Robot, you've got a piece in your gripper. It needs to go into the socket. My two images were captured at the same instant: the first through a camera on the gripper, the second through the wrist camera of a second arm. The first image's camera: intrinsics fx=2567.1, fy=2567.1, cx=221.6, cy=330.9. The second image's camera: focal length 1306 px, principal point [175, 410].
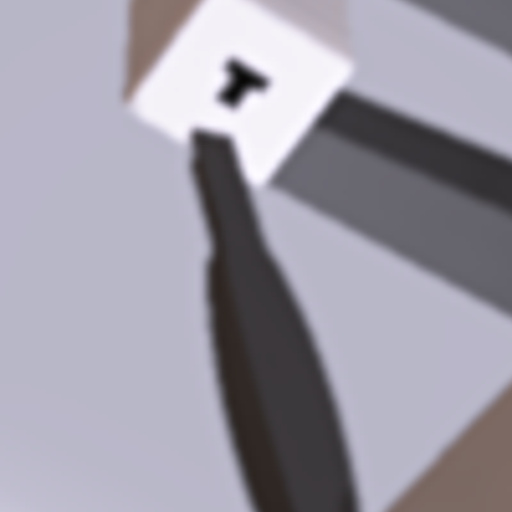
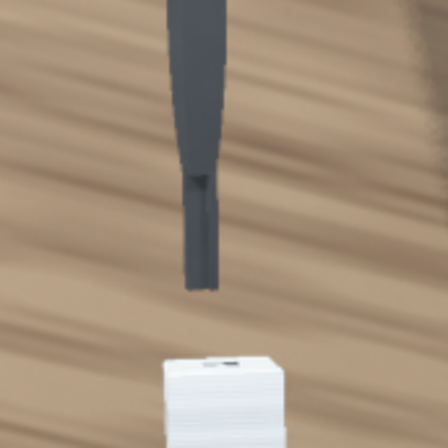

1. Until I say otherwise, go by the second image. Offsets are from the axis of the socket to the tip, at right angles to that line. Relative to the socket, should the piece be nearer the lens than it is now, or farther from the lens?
Nearer

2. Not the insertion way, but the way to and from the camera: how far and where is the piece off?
2 mm too far from the camera

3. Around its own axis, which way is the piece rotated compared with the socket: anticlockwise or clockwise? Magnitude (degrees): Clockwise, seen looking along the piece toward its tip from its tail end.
Hard to tell from this view: somewhere between 11 degrees anticlockwise and 40 degrees anticlockwise. I'd look again from closer, or from another side.

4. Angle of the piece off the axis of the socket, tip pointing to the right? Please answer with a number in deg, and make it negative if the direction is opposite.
-1

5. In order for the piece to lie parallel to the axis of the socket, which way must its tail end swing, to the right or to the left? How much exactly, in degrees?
1 degree left

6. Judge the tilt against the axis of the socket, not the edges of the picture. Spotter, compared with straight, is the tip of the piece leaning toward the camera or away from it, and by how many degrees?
Away from the camera, 11°
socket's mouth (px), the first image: [238, 86]
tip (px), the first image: [204, 146]
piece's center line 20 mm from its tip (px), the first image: [246, 294]
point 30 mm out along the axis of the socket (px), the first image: [242, 270]
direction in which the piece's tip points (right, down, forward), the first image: [-0.16, -0.60, 0.78]
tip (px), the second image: [200, 288]
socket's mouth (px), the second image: [220, 364]
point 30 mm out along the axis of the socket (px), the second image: [213, 118]
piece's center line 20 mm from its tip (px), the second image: [198, 126]
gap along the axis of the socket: 9 mm
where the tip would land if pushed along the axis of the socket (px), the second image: [202, 363]
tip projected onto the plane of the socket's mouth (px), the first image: [204, 93]
